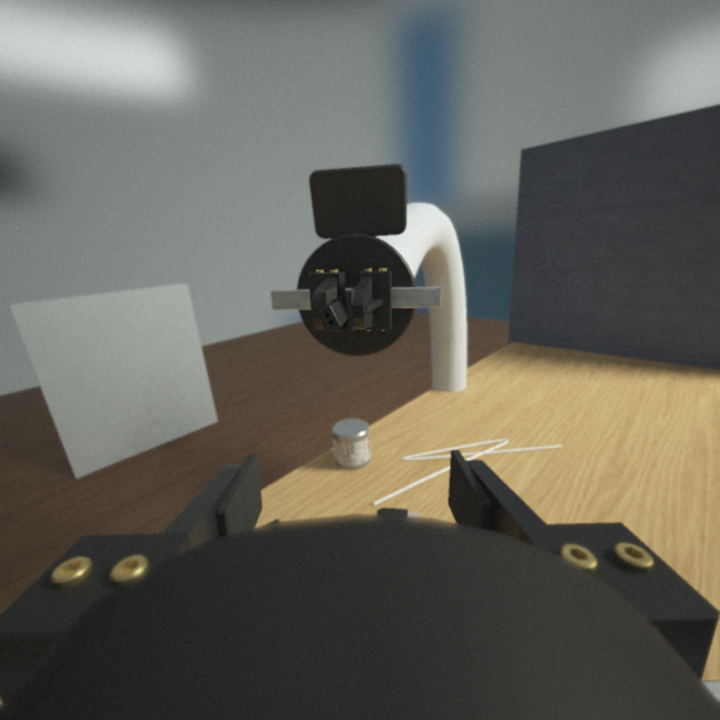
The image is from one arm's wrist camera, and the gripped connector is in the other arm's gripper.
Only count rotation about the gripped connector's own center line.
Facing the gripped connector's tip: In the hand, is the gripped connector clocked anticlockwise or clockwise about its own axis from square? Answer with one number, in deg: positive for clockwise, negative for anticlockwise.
-26
